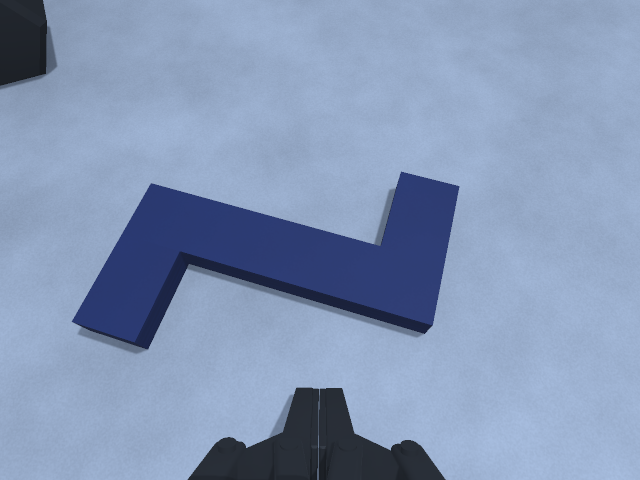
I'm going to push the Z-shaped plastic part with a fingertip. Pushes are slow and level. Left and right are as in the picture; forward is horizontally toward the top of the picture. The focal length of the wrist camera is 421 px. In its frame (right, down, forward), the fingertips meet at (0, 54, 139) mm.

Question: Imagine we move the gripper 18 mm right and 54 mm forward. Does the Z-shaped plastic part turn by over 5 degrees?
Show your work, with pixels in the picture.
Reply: The push goes from (319, 402) to (365, 253).
In the picture, it goes mostly up.
The center of mass is at (282, 255).
The push's line passes right of the center of mass.
Pushing up, right of the center of mass, turns it counterclockwise.
Answer: Yes
